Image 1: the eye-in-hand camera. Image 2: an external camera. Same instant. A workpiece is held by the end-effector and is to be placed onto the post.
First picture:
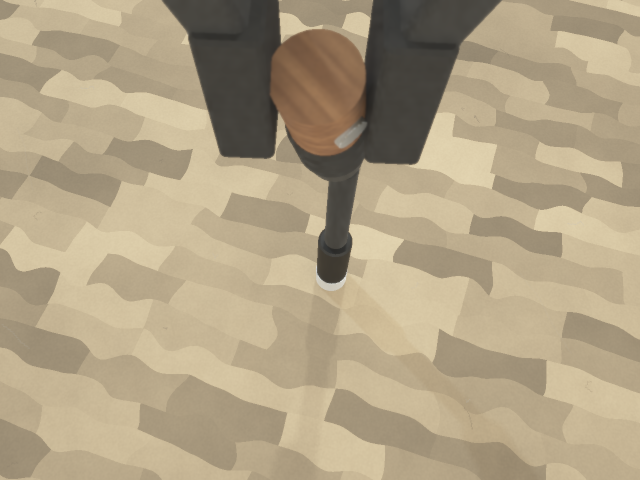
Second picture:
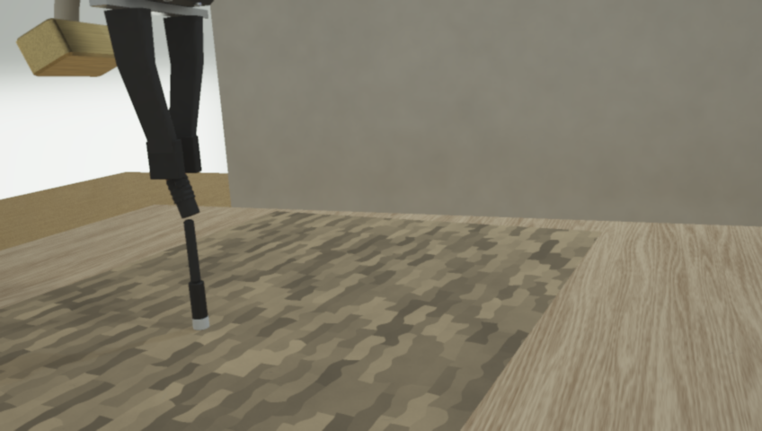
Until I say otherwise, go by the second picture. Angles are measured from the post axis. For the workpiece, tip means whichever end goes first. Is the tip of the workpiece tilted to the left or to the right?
The tip is tilted to the right.
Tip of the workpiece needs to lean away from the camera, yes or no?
Yes
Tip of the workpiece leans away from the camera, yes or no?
No
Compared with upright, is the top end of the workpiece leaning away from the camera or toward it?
away
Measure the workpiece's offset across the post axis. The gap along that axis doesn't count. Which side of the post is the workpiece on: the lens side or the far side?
the far side
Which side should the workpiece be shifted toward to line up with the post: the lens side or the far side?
the lens side
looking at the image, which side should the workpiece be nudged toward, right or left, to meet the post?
left
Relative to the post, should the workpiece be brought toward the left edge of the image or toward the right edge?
It should be brought toward the left edge.
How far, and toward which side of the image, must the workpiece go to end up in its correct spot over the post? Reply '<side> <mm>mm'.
left 1.8mm
